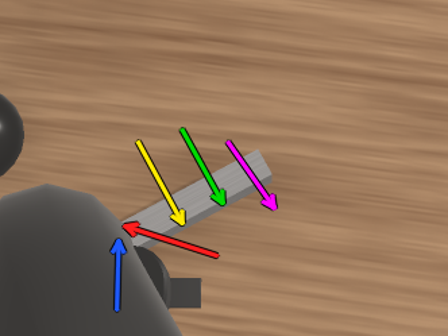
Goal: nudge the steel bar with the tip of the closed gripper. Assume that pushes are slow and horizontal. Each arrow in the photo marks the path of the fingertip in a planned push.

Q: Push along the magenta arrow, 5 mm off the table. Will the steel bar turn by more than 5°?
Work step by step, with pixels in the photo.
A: The push goes from (228, 142) to (274, 207).
In the photo, it goes mostly down.
The center of mass is at (186, 208).
The push's line passes right of the center of mass.
Pushing down, right of the center of mass, turns it clockwise.
Answer: Yes.
